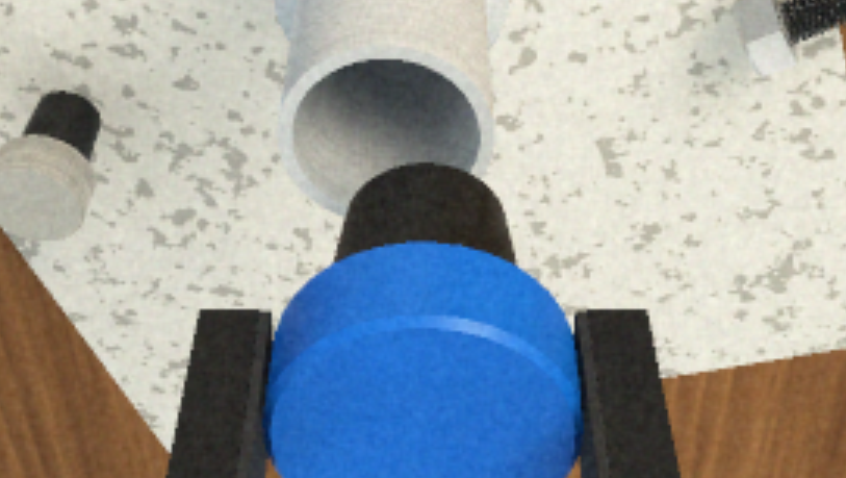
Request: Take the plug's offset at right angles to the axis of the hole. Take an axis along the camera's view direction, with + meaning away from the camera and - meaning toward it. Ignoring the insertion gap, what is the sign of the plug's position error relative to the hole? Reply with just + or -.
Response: +

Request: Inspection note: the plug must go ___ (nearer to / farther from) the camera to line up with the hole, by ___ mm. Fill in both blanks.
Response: Nearer to, 5 mm

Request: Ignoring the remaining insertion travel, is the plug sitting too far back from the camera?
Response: Yes.

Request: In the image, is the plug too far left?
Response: No

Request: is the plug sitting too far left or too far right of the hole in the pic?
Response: too far right
